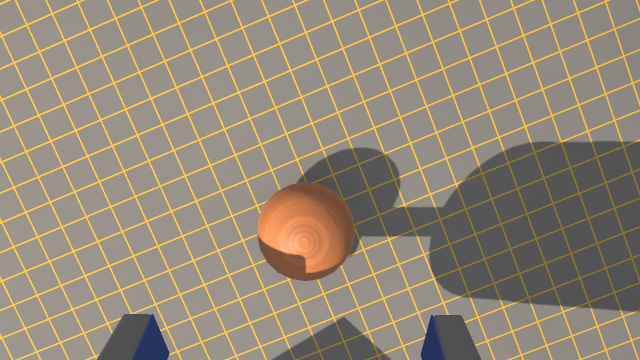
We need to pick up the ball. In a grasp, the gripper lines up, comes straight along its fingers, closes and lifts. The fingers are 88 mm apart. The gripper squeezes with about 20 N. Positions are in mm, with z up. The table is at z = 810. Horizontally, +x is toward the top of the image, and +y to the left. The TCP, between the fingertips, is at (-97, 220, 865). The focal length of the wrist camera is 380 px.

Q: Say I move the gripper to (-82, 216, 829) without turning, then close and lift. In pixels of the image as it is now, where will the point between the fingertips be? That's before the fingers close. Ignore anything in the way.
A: (308, 260)

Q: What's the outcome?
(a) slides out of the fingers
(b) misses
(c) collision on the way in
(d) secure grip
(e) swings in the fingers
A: d
